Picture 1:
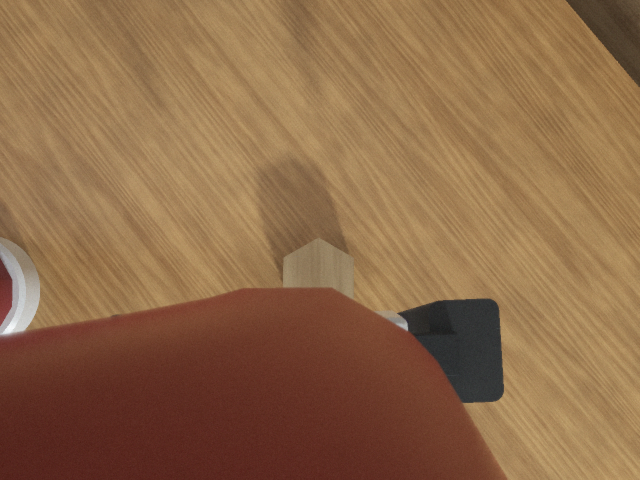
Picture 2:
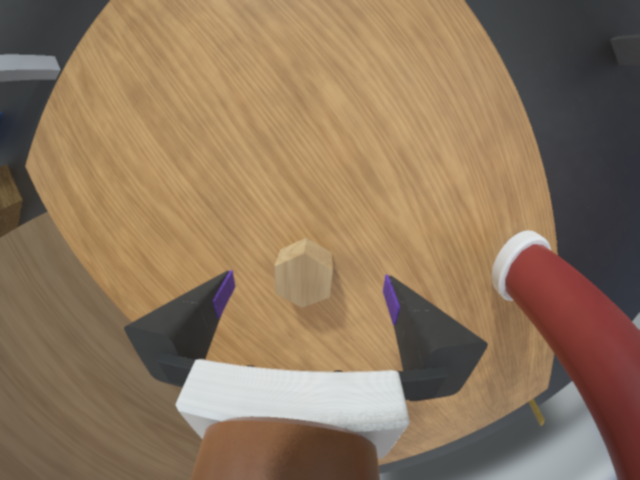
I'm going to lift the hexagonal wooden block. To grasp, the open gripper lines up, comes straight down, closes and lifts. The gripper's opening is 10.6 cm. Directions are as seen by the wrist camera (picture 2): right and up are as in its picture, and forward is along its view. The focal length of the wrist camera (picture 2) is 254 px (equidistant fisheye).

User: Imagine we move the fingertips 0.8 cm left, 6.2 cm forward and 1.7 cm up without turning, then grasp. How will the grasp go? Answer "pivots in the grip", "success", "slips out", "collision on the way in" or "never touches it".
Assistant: success

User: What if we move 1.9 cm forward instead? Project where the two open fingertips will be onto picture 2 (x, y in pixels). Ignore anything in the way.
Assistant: [242, 275] and [377, 278]

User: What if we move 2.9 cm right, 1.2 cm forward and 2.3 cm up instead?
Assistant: [275, 246] and [416, 249]
